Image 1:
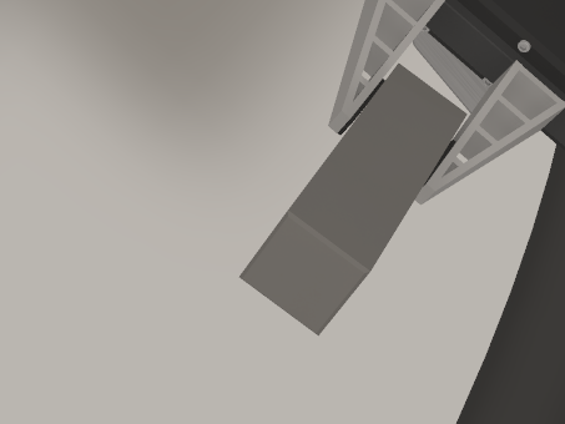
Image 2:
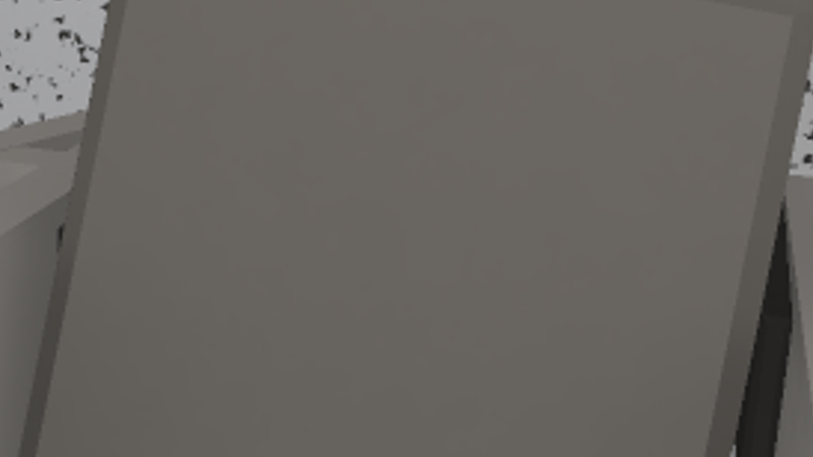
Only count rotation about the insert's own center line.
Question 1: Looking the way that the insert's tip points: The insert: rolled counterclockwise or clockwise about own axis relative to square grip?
clockwise
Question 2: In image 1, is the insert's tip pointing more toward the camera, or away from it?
toward
